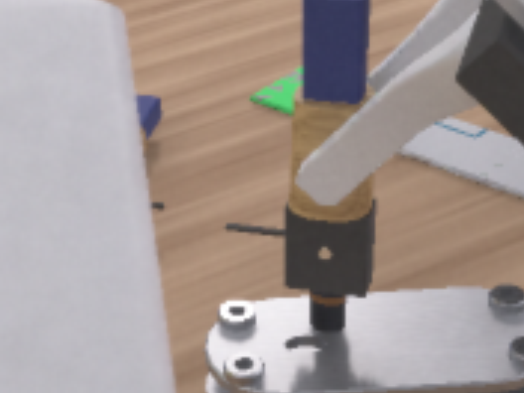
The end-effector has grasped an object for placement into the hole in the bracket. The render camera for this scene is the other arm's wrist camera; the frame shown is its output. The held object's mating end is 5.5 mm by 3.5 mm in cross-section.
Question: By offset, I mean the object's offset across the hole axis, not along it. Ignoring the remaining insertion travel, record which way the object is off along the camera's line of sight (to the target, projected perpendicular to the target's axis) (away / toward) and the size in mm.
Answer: Away, 4.3 mm
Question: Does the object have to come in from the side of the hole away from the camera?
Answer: Yes
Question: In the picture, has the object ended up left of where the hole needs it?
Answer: No
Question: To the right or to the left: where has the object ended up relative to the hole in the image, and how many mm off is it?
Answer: To the right, 3.4 mm
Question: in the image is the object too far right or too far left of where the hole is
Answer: too far right
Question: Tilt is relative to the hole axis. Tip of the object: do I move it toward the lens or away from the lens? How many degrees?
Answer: Away from the lens, 2.7°
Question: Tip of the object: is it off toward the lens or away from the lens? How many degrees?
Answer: Toward the lens, 2.7°
